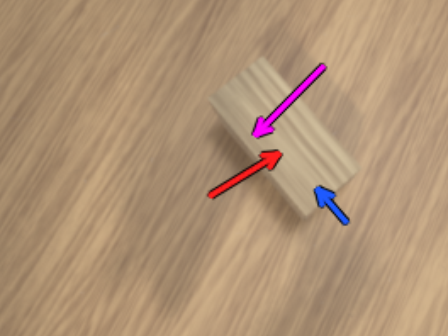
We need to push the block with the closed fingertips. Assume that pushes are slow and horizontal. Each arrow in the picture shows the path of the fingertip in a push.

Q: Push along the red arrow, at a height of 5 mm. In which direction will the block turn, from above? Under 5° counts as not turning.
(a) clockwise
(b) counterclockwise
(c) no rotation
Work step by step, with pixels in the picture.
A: The push goes from (211, 195) to (277, 154).
In the picture, it goes mostly right.
The center of mass is at (284, 142). Projected to the push's height, it's at (284, 149).
The push's line passes through the center of mass.
Pushing right, through the center of mass, slides it with almost no turn.
Answer: c
